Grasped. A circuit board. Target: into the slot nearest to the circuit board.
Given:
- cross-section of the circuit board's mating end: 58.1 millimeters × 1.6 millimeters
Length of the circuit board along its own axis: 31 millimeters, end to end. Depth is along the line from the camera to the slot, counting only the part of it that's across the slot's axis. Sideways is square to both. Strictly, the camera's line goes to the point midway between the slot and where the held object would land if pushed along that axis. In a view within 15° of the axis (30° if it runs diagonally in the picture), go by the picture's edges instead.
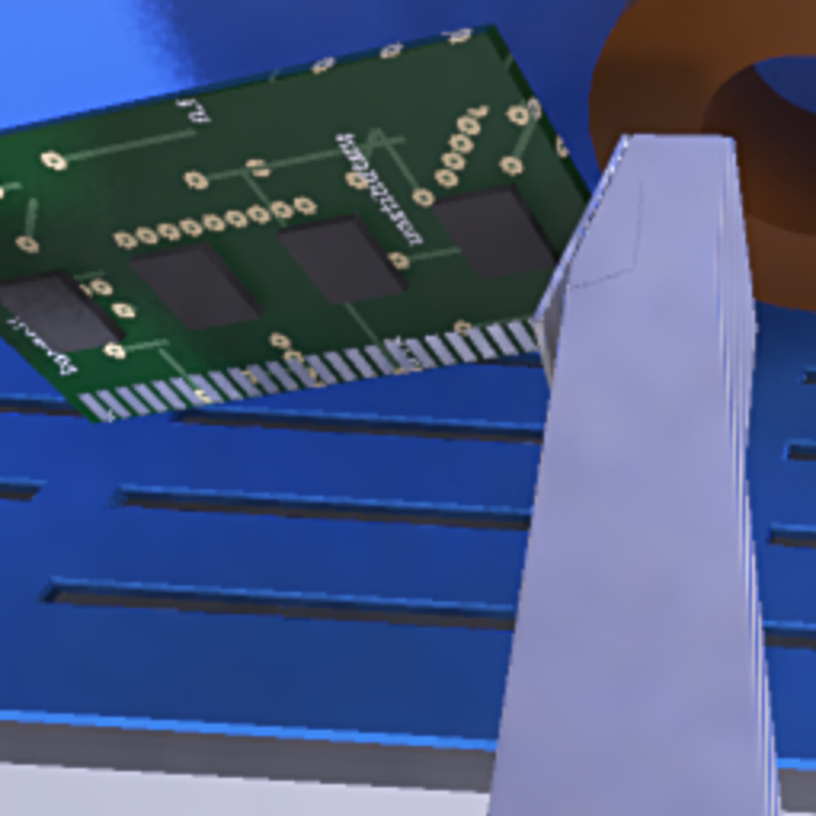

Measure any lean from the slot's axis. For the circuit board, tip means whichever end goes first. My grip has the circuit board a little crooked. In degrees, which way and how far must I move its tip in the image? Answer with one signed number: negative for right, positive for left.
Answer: 13.8°
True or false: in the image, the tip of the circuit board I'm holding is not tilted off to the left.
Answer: True
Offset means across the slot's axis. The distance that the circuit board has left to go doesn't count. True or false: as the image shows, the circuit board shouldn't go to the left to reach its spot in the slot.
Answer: False
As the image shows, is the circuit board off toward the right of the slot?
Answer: Yes
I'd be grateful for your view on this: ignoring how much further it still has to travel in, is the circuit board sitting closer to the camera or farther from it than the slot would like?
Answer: closer
